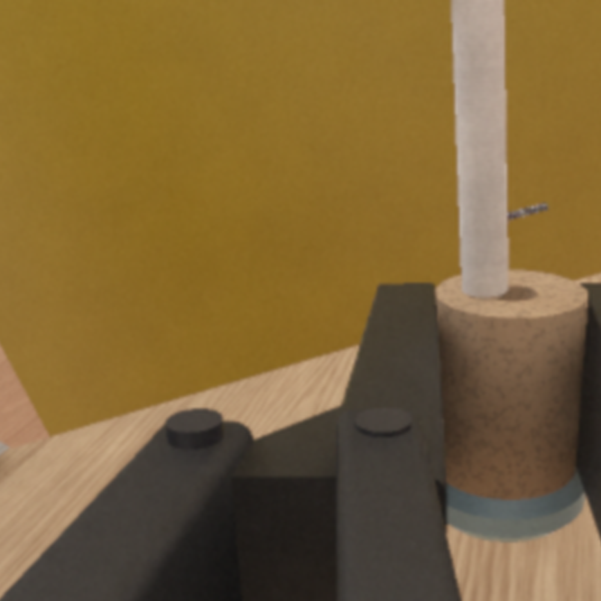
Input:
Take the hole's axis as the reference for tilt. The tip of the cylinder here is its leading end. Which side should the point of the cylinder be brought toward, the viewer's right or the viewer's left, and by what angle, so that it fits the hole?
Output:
The viewer's left, 2.7°
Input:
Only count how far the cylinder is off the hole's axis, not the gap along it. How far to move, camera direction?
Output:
1.8 mm away from the camera.
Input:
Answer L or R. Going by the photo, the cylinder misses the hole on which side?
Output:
L
